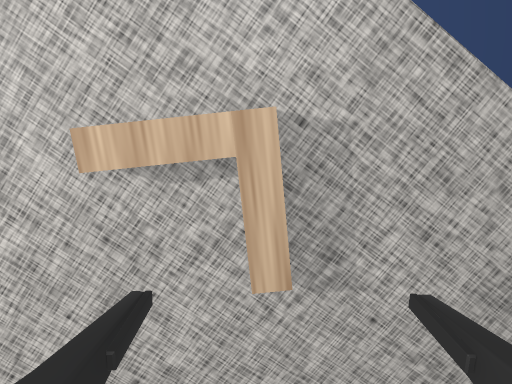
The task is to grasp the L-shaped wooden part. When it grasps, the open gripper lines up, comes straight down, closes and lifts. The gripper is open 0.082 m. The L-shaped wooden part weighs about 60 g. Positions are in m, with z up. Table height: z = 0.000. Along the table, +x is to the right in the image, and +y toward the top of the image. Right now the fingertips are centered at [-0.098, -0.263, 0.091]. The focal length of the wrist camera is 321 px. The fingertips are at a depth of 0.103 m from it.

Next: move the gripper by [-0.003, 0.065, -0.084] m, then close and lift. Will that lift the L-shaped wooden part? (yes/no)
no

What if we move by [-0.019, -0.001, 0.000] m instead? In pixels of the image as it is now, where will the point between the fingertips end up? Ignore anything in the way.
[222, 303]

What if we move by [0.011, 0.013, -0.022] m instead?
[304, 237]

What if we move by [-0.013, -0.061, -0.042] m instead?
[244, 368]

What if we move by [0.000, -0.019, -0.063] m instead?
[270, 267]

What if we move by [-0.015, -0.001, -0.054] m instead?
[241, 241]

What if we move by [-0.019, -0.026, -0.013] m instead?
[227, 342]

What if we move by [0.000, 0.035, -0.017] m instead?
[278, 180]
